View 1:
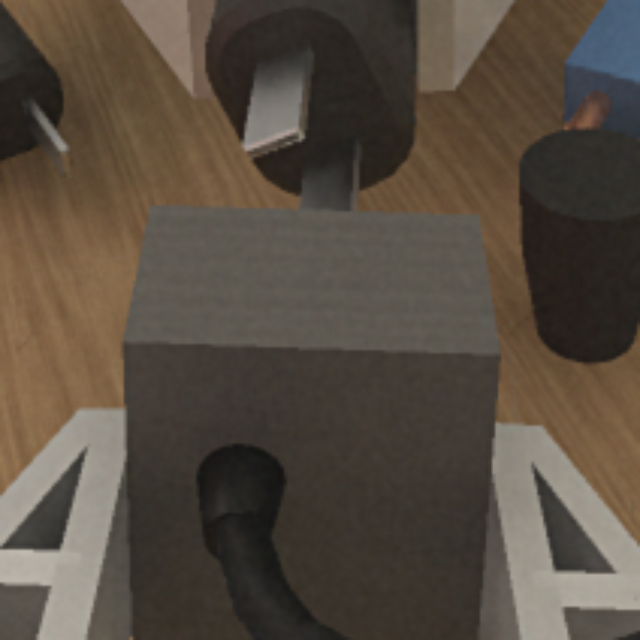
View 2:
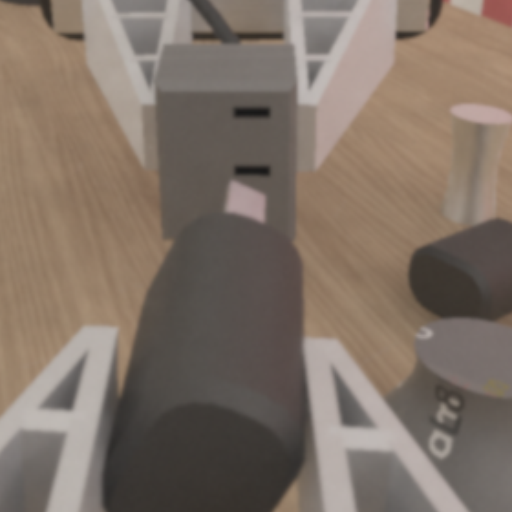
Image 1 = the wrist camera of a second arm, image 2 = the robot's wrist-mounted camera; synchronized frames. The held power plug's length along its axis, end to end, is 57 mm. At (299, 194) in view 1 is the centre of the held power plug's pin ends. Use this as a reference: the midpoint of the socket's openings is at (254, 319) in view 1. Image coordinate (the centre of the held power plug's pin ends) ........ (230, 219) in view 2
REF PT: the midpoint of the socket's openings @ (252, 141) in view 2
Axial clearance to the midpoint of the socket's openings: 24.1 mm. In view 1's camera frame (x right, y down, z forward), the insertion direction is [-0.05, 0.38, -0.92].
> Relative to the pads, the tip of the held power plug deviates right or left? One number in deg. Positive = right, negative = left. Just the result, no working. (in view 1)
-3
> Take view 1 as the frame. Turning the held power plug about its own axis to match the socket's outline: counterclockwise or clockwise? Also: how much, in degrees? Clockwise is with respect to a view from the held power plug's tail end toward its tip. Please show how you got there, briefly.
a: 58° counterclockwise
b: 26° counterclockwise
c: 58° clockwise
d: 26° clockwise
Across its tip, its midline runs from (272, 204) to (327, 184)
Matched to the socket, that would run from (269, 192) to (330, 195)
So it's rolled about 26° clockwise
Final answer: b
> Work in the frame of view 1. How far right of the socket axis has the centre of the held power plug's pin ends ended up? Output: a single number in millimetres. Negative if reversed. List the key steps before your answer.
Tip at (299, 194), socket at (254, 319)
Gap along the axis ≈ 24.1 mm
Pushed straight in, it lands at (294, 340)
Its miss has a component of 41.3 px right
Scale that way ≈ 11.4 px/mm
Offset = 41.3 / 11.4 = 3.6 mm
Final answer: 3.6
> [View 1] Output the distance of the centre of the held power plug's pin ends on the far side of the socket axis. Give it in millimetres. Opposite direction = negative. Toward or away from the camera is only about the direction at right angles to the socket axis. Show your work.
View 1: tip at (299, 194), socket at (254, 319)
View 2: tip at (230, 219), socket at (252, 141)
Let g be the gap along the axis, d the offset away from view 1's camera, and s the offset to the right in view 1
s ≈ 3.6 mm
In view 1 it looks 12.7 mm out along the axis: 0.59 g - 0.81 d + 0.02 s = 12.7
In view 2 it looks 13.2 mm out along the axis: 0.47 g + 0.88 d + 0.05 s = 13.2
Solving: g = 24.1 mm, d = 1.9 mm
Final answer: 1.9
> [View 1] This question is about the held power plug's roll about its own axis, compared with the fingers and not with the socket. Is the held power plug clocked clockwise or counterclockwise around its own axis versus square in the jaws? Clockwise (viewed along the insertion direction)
clockwise
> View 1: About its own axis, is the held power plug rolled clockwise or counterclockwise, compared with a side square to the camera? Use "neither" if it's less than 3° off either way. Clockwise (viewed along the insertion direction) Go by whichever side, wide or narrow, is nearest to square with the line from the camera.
clockwise
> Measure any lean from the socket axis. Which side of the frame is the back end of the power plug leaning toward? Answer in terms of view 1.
Right
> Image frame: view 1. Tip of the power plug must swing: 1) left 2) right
2
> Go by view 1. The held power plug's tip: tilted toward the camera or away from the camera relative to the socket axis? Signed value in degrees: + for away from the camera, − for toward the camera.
1
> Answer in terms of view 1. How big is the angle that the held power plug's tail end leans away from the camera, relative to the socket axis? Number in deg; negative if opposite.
-1
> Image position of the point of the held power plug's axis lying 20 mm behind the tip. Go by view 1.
(310, 98)
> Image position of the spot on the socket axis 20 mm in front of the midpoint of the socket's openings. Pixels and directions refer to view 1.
(263, 196)
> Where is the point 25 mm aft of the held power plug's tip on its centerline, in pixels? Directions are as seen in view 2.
(219, 310)
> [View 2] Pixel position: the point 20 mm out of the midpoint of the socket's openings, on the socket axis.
(251, 196)
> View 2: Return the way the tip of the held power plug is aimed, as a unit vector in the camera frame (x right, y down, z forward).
[0.11, -0.37, 0.92]
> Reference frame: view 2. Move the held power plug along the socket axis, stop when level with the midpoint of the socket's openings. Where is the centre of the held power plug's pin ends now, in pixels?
(234, 151)
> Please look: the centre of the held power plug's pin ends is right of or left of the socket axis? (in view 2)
left
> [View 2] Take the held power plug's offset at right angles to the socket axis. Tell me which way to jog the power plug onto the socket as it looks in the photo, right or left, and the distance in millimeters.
Right, 3.5 millimeters
